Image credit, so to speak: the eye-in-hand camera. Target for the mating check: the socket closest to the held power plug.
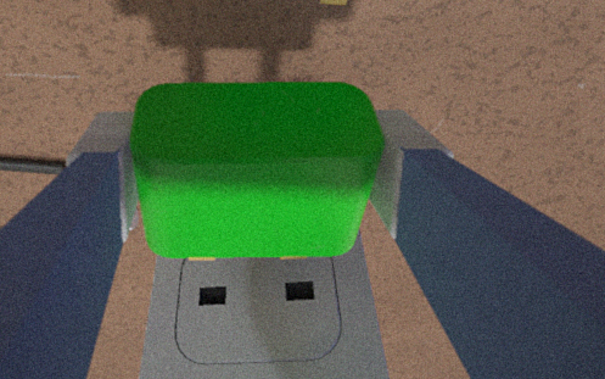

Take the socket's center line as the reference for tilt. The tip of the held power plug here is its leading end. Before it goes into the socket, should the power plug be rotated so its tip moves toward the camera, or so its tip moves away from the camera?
It should be rotated so its tip moves toward the camera.
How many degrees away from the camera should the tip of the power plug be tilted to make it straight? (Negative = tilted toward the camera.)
-3°
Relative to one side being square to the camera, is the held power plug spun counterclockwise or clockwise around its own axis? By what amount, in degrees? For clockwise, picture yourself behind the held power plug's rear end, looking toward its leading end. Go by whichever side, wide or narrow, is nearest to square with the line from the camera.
Counterclockwise, 6 degrees
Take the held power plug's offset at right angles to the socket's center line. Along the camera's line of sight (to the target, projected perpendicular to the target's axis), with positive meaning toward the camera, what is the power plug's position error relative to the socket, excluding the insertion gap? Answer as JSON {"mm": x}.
{"mm": -4.6}
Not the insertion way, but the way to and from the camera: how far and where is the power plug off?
4.6 mm too far from the camera
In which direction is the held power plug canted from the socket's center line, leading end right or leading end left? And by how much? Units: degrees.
Left, 10 degrees
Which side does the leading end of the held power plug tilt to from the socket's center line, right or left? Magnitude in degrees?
Left, 10 degrees
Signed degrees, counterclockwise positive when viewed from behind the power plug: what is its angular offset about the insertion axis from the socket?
+3
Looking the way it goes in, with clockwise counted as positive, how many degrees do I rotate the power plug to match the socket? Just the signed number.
+3
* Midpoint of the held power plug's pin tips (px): [247, 253]
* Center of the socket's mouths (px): [255, 293]
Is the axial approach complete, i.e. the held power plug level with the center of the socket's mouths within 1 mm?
No
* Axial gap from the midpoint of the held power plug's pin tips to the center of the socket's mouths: 11.0 mm
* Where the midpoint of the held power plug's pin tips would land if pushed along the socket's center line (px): [253, 275]
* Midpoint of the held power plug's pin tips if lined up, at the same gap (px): [248, 271]
